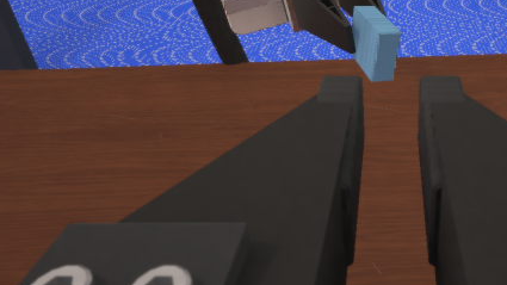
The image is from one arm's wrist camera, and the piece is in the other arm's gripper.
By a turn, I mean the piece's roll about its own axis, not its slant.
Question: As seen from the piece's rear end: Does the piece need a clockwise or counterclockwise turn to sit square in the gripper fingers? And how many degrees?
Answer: clockwise, 17°

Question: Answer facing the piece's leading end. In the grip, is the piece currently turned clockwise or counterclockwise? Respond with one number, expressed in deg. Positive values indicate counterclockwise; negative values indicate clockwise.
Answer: -17

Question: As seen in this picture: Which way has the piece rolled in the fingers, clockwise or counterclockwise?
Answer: clockwise

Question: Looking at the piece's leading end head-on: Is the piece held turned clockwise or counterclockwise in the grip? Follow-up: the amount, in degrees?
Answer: clockwise, 17°
